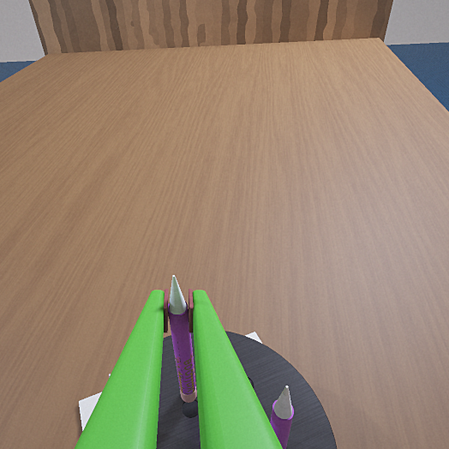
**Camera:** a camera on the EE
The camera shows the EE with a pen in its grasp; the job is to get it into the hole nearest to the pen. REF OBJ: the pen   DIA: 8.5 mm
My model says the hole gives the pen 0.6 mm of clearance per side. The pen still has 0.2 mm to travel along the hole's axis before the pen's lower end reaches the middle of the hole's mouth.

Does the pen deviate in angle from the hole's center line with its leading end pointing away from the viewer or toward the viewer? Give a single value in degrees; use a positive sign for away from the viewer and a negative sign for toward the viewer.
0
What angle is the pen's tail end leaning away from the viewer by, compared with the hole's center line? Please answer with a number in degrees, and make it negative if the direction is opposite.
0
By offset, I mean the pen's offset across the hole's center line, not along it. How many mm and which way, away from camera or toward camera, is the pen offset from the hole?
6.6 mm away from the camera.
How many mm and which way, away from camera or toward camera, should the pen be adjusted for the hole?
6.6 mm toward the camera.
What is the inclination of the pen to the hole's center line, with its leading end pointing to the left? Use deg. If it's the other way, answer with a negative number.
+1
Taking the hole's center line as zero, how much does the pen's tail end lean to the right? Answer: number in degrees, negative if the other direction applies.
+1
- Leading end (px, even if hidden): [188, 395]
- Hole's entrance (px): [190, 408]
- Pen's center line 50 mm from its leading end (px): [182, 341]
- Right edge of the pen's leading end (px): [194, 394]
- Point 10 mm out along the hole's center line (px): [189, 398]
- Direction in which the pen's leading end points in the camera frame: [0.08, 0.79, 0.60]
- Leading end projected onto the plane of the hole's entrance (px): [188, 395]
